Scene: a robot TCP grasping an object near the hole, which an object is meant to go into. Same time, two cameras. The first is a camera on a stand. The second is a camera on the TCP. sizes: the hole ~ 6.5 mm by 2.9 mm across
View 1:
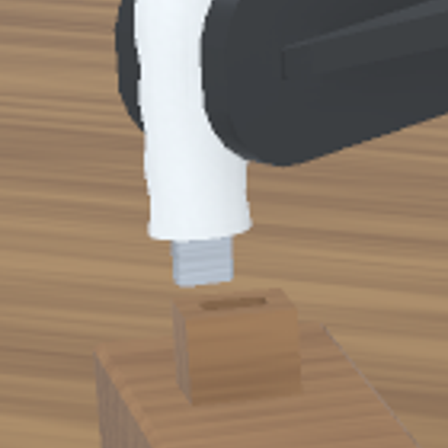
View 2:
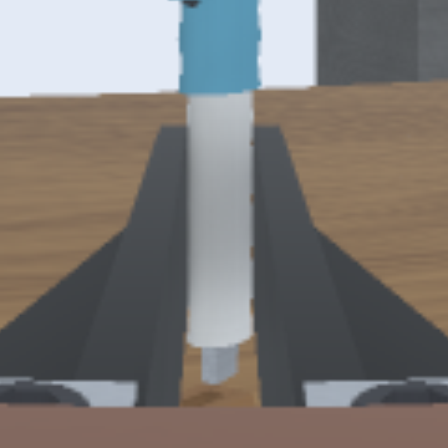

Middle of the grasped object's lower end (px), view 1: (204, 281)
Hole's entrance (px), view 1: (233, 303)
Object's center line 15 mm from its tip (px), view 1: (193, 131)
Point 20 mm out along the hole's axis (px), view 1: (220, 103)
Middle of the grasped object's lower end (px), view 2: (220, 377)
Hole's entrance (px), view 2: (201, 399)
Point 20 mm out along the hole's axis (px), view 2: (200, 237)
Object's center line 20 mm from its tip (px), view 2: (220, 215)
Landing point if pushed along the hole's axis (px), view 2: (220, 395)
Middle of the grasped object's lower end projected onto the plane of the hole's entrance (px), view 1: (205, 303)
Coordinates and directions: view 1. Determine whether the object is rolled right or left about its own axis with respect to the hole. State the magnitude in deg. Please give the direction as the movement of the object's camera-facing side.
8° right
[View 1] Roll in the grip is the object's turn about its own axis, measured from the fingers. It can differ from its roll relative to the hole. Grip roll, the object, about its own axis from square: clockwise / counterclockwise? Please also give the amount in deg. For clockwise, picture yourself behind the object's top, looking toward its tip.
30° clockwise
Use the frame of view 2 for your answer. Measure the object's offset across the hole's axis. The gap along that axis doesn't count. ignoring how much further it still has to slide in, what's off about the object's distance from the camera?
it's too far
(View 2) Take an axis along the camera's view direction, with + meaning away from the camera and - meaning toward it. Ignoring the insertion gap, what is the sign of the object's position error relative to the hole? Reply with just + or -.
+
